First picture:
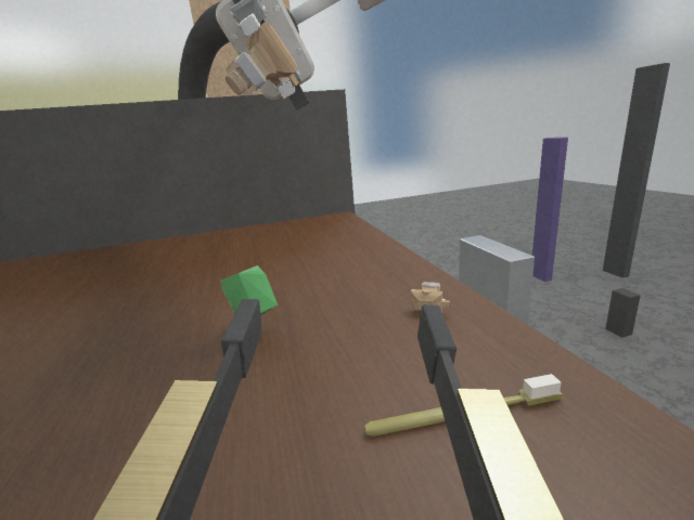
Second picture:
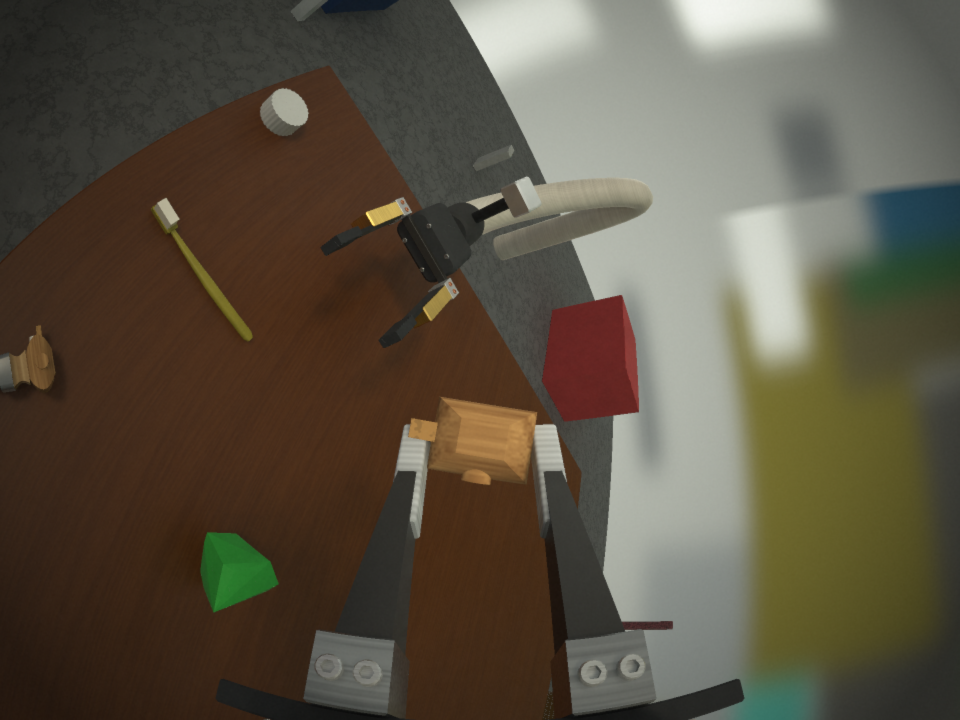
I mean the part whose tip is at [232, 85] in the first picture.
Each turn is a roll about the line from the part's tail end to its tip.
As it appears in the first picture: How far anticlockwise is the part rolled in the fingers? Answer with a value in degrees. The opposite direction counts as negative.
9
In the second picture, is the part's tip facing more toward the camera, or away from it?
Away
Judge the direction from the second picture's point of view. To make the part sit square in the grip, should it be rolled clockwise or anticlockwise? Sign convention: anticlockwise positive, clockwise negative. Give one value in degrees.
9
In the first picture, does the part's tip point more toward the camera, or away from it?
Toward
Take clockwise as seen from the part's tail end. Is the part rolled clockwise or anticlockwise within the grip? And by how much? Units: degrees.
9 degrees clockwise
